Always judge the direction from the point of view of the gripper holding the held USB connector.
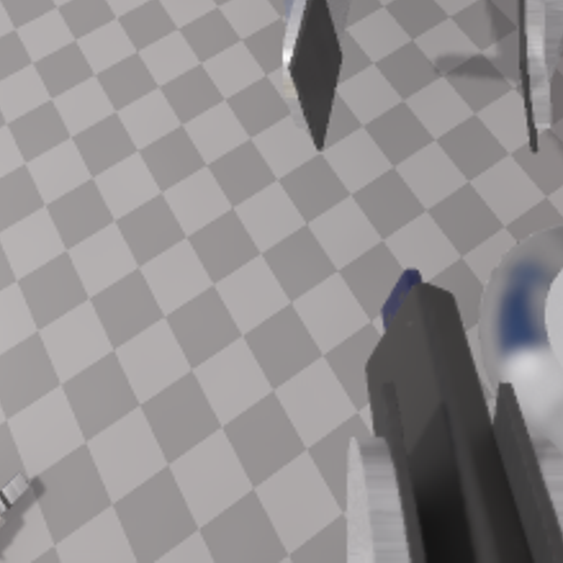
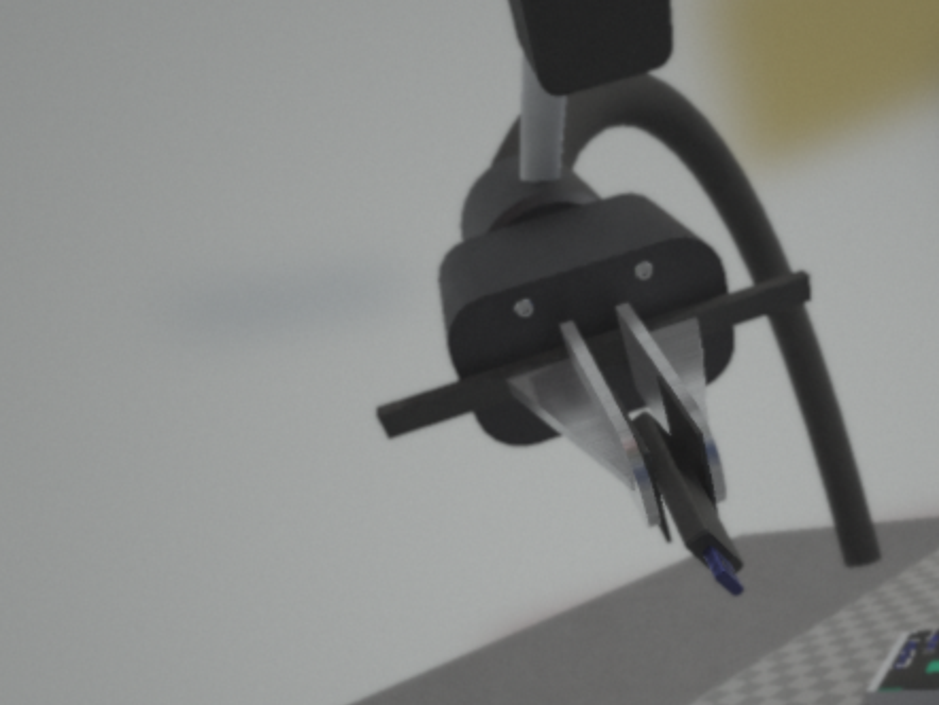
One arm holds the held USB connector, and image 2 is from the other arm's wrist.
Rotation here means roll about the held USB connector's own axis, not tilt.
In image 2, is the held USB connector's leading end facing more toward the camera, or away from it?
Toward

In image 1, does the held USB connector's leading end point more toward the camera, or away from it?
Away

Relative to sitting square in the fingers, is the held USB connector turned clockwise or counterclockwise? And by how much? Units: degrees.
Clockwise, 24 degrees
